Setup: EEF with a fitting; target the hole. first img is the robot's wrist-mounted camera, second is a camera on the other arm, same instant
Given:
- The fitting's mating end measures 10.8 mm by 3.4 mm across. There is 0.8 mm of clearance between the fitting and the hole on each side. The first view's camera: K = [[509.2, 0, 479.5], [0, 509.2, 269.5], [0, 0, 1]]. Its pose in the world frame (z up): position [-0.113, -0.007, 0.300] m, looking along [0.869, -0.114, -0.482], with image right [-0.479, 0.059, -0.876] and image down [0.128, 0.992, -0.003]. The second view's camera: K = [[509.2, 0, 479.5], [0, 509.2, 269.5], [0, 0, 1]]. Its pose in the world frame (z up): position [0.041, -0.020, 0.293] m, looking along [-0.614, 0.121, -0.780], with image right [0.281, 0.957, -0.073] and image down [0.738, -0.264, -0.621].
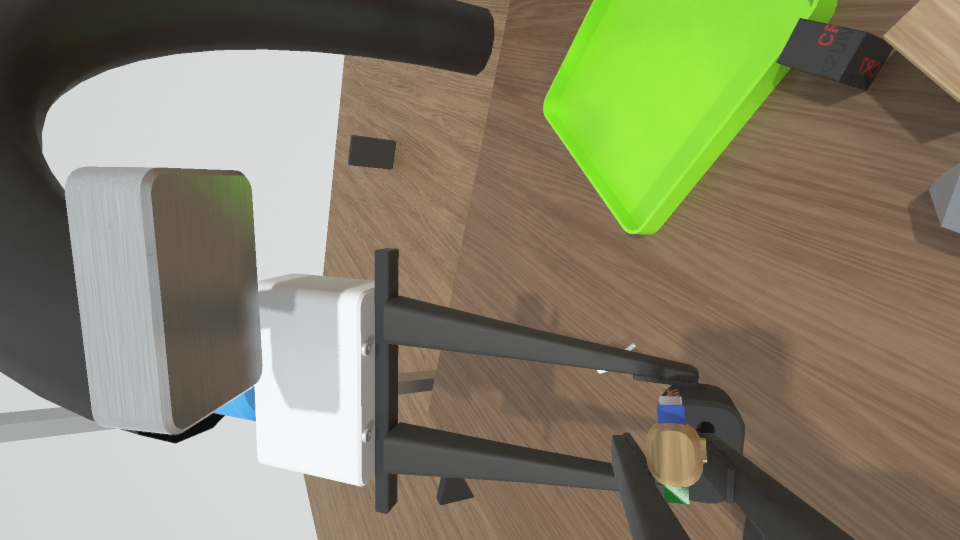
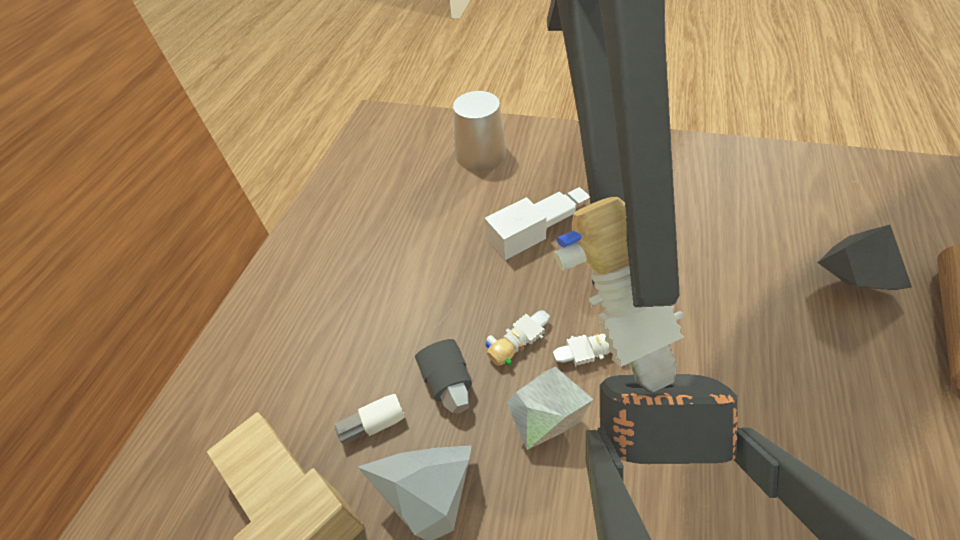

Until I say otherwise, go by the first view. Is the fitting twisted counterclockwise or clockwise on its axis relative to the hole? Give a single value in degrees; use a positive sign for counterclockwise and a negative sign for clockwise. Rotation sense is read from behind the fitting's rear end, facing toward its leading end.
7
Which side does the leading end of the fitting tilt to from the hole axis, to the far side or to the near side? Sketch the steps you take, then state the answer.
If it were straight, the fitting would be seen about 27° from end-on
It's seen about 4° from end-on
Its rear end leans 27 - 4 = 23° to the near side, so its leading end points to the far side
Answer: far side
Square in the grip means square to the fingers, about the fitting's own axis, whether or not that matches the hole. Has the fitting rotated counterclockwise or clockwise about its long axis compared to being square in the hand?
clockwise
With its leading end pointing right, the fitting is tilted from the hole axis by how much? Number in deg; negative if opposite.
1
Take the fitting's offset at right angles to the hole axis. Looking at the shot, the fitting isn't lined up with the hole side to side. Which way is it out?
Left
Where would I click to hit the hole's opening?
(704, 441)
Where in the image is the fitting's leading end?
(676, 441)
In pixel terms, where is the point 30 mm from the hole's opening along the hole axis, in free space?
(726, 498)
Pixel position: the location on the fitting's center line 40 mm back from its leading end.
(674, 452)
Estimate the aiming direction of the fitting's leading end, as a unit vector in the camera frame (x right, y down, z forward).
[0.36, 0.24, 0.90]
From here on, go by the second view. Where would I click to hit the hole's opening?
(649, 384)
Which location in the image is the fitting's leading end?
(661, 385)
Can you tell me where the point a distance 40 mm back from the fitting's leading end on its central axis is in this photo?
(607, 237)
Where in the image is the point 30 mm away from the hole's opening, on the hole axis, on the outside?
(649, 270)
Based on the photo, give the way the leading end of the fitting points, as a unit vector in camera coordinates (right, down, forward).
[0.39, 0.90, 0.22]
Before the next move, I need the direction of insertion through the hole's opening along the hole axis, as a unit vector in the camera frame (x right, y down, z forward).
[0.02, 1.00, 0.07]
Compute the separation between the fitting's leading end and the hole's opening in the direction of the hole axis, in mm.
2.2 mm
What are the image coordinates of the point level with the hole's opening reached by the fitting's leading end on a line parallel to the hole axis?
(661, 394)
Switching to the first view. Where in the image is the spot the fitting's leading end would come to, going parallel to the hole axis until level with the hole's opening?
(675, 438)
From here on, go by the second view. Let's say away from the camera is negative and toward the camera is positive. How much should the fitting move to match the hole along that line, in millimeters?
-7.6 mm
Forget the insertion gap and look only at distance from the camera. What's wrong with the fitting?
Too close to the camera.
